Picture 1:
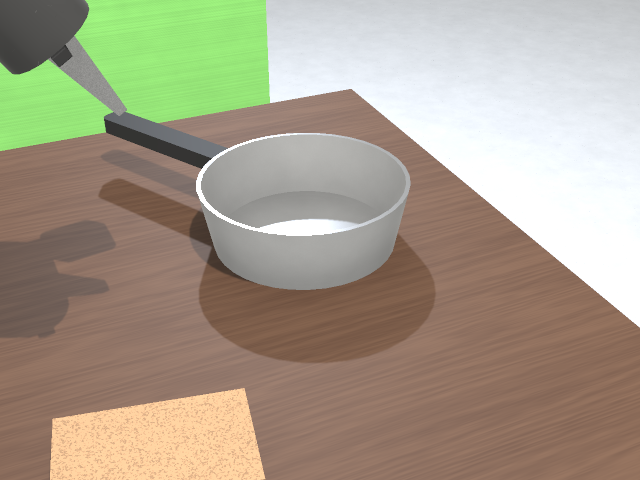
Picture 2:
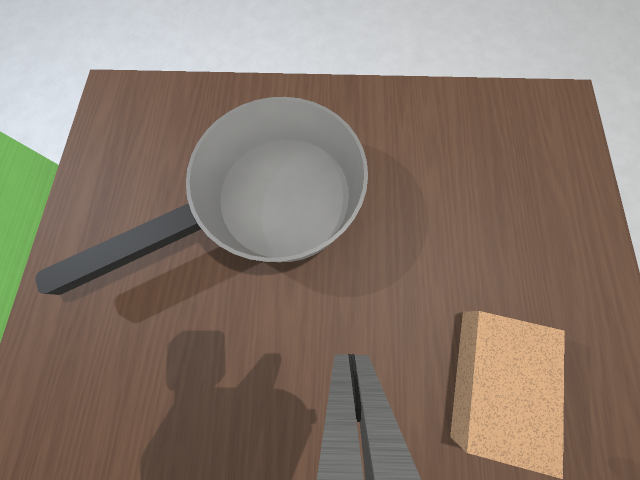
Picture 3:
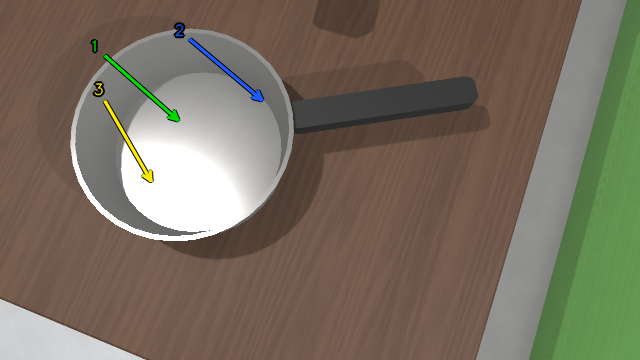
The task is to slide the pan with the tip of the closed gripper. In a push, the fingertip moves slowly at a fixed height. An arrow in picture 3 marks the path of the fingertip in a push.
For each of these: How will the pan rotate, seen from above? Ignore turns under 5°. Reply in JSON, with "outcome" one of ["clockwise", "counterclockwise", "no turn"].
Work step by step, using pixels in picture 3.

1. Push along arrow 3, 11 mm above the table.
Center of mass: [205, 142]
Path: [105, 101] to [150, 180]
Looking along the push, its line passes 54 mm right of the center of mass.
Pushing on the right turns it counterclockwise.
Answer: {"outcome": "counterclockwise"}
